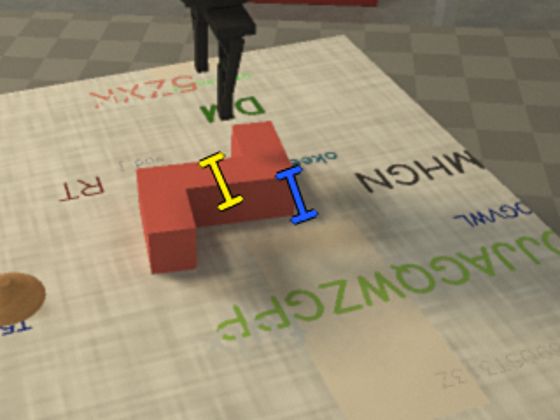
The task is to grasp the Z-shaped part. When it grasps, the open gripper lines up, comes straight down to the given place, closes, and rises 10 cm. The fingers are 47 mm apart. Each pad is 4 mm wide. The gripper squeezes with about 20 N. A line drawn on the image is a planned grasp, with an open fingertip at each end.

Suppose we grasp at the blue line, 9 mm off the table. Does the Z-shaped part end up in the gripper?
No
